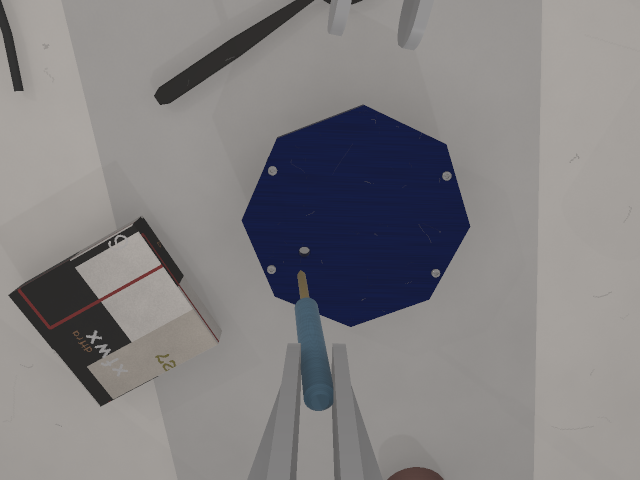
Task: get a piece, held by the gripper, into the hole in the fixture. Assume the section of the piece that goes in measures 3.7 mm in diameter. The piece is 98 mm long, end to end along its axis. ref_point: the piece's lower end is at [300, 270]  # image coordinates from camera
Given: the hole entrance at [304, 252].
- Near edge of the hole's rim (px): [304, 247]
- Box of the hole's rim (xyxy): [299, 247, 309, 257]
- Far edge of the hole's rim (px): [304, 257]
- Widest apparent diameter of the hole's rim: 11 px
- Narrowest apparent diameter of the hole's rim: 10 px
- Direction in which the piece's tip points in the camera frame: [-0.09, -0.32, 0.94]
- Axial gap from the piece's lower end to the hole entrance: 10 mm
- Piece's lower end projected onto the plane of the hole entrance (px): [300, 263]
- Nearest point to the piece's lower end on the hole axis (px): [304, 259]
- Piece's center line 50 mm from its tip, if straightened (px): [301, 319]

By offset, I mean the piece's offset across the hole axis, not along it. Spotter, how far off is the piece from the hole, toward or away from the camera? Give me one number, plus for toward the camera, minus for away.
-5 mm

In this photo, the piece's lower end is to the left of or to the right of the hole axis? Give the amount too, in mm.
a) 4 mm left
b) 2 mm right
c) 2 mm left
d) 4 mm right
c

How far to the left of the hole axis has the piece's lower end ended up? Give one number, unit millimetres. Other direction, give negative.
2

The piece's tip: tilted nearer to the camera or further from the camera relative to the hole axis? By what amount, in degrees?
Nearer, 1 degree
